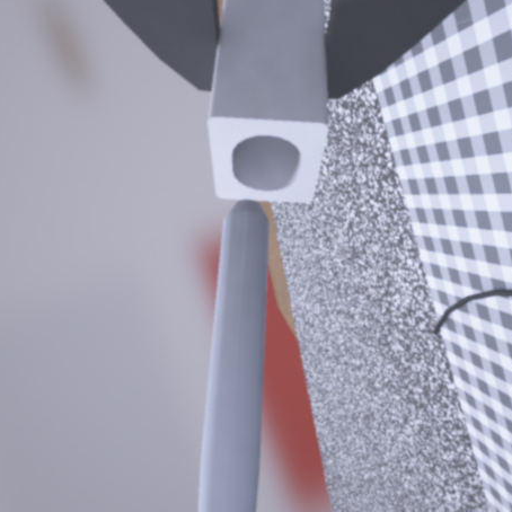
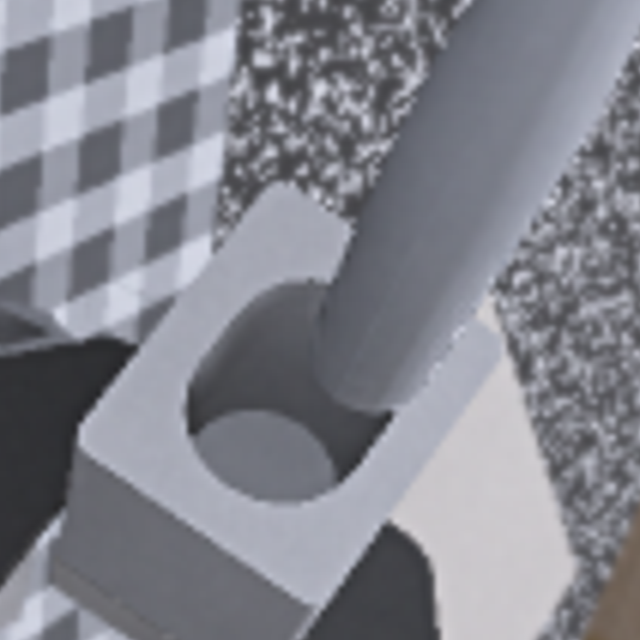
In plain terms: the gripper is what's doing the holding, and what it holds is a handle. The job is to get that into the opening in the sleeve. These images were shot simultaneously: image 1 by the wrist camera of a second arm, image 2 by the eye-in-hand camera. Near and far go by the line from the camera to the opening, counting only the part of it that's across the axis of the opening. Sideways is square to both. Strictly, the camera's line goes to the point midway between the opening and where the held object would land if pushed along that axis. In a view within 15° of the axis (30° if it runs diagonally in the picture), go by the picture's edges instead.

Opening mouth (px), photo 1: (266, 165)
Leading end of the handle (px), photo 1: (247, 210)
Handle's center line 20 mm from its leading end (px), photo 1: (241, 310)
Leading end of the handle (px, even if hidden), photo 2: (379, 345)
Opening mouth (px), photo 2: (297, 390)
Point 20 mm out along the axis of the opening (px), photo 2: (338, 303)
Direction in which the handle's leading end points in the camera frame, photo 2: [-0.32, 0.18, 0.93]
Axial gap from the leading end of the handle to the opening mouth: 8.0 mm
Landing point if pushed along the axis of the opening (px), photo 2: (361, 378)
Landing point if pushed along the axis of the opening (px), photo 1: (250, 175)
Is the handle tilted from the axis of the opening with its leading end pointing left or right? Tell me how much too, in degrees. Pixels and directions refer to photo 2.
0 degrees
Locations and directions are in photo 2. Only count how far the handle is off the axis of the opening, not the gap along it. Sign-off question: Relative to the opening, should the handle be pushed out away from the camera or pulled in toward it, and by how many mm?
In toward the camera, 3.0 mm
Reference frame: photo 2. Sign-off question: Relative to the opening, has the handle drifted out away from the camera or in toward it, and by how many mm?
Out away from the camera, 3.0 mm
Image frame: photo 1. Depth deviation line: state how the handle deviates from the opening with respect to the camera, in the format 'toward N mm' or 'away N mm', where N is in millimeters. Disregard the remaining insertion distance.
away 3.6 mm
